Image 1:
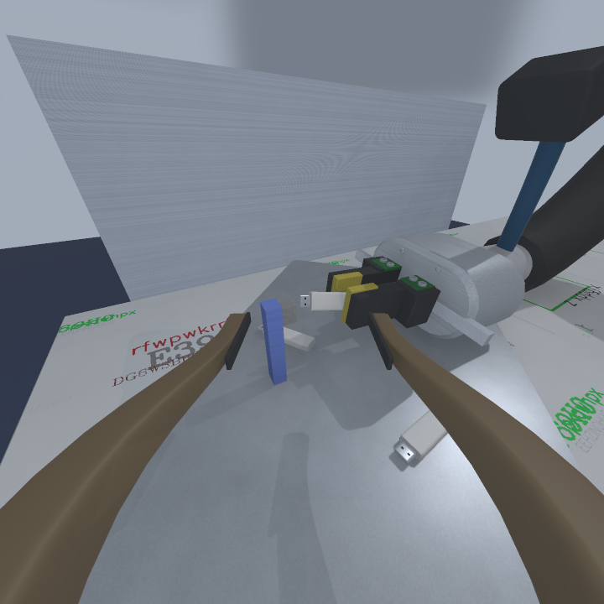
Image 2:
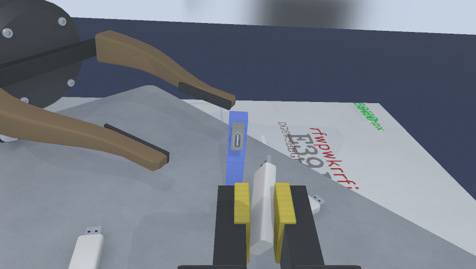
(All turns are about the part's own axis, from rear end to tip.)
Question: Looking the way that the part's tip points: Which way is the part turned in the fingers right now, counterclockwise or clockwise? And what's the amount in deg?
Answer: 29.5° clockwise
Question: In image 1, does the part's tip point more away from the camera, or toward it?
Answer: toward
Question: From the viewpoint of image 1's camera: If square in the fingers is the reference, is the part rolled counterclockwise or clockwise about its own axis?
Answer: counterclockwise
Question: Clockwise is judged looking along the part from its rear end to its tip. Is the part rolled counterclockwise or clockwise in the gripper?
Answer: clockwise
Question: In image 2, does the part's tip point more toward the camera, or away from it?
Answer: away
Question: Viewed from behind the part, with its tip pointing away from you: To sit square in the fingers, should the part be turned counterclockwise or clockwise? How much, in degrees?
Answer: 29.5° counterclockwise
